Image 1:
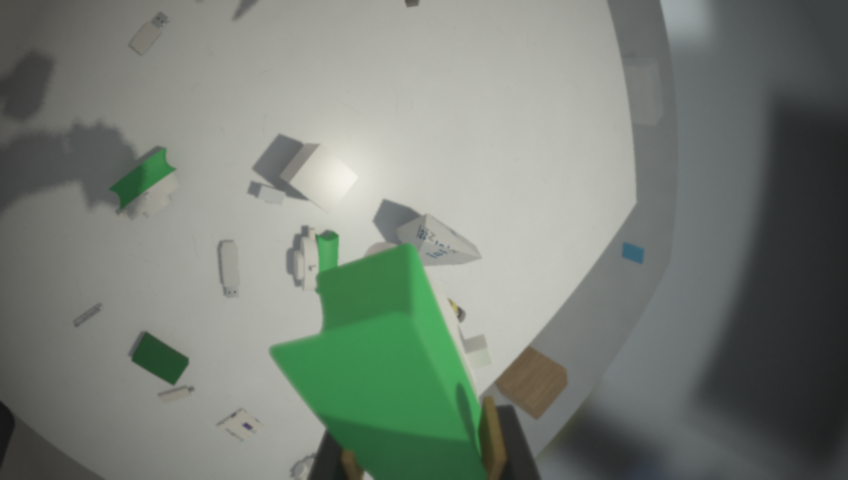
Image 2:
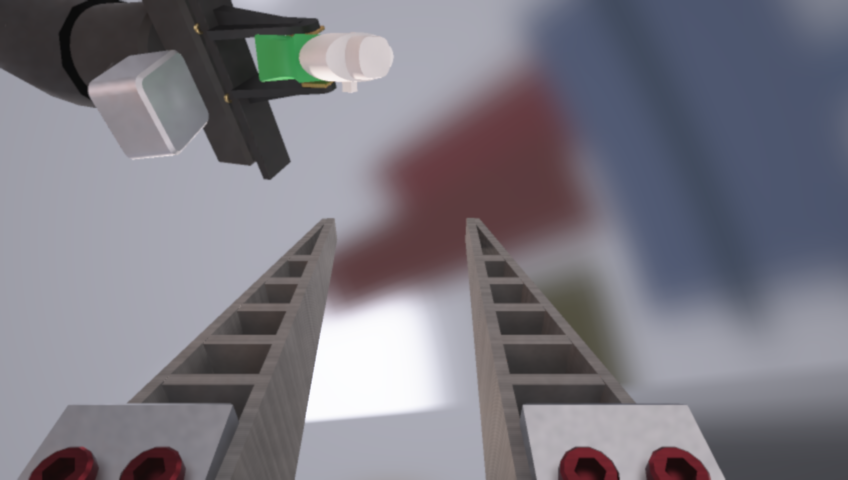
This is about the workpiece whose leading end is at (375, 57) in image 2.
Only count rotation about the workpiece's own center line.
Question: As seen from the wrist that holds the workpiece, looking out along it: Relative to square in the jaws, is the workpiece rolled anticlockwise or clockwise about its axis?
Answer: anticlockwise

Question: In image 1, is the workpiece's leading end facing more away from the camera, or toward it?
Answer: away
